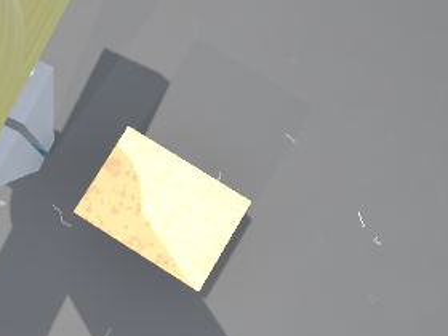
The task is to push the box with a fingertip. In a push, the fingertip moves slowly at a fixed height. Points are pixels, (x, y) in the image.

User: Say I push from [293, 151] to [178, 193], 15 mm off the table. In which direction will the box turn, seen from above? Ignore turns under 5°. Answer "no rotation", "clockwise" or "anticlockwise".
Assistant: no rotation
